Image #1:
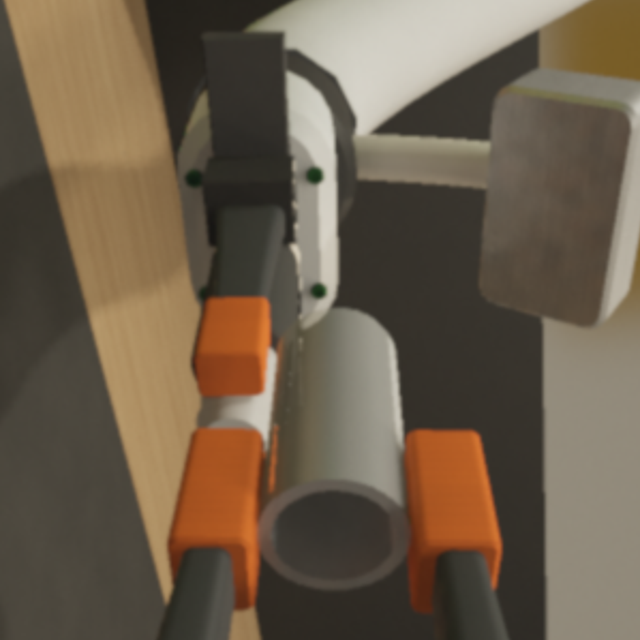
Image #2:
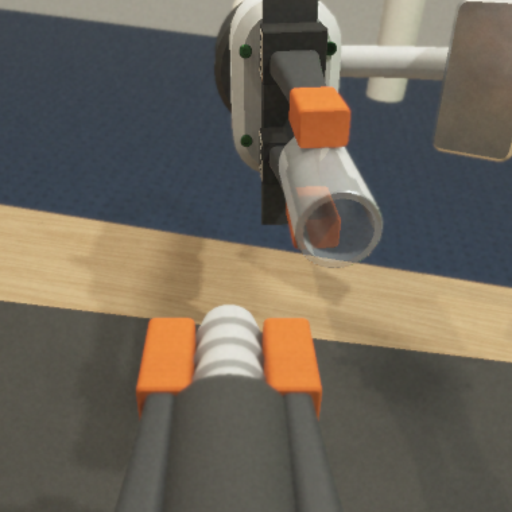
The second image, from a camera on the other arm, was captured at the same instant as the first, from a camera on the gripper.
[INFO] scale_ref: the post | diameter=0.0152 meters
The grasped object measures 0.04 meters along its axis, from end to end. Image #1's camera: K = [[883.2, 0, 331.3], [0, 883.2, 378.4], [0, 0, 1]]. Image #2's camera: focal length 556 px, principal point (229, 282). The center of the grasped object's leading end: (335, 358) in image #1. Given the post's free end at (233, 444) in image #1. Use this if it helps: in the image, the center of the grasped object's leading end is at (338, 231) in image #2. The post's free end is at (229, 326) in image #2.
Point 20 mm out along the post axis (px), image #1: (224, 518)
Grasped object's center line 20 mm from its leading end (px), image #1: (334, 435)
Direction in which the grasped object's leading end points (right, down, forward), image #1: [0.01, -0.57, 0.82]
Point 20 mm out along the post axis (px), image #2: (229, 276)
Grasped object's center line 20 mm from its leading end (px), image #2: (324, 194)
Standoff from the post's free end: 9 mm
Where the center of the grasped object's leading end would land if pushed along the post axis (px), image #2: (345, 253)
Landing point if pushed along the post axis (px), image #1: (334, 329)

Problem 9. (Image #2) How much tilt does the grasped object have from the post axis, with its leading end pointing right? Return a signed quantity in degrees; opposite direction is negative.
1

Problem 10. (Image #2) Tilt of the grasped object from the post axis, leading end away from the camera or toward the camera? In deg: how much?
1° toward

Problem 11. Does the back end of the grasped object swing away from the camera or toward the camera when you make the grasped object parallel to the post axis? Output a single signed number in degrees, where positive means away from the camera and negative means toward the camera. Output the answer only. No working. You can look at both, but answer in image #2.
-1

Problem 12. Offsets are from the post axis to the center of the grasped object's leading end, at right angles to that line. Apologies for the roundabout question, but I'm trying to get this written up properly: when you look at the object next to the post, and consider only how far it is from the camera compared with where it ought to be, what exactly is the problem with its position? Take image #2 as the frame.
It's too close to the camera

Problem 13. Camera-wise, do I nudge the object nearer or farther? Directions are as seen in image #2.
farther

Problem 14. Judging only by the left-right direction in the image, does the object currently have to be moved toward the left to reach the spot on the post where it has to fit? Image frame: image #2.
Yes

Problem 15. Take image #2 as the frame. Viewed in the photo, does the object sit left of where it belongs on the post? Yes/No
No
